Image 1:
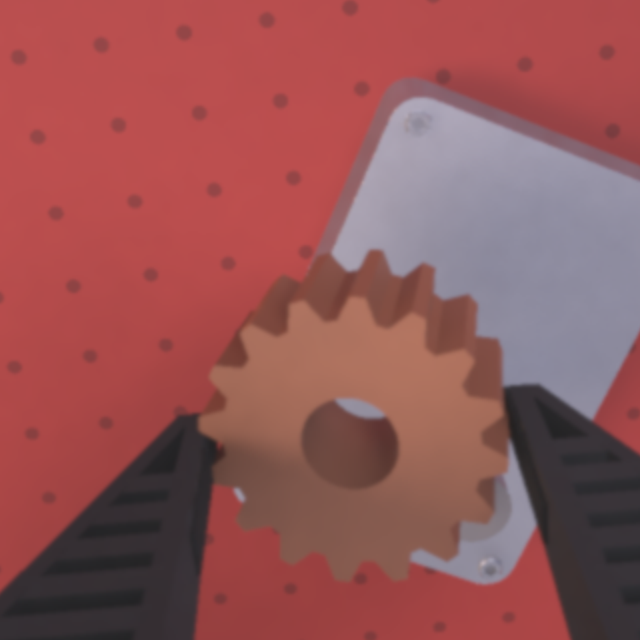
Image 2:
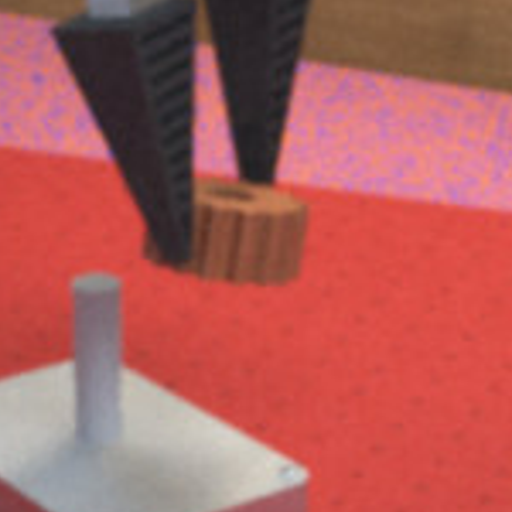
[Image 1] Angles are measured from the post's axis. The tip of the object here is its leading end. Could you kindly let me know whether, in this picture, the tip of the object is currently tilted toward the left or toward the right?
The tip is tilted toward the right.

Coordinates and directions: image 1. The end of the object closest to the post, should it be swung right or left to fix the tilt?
It should be swung left.

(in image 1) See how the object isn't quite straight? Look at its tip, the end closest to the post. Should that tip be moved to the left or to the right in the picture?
Left

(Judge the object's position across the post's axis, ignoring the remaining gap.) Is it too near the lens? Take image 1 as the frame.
Yes

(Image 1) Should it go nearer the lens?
No

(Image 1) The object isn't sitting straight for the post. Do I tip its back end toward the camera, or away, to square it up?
Away

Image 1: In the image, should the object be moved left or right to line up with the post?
Right
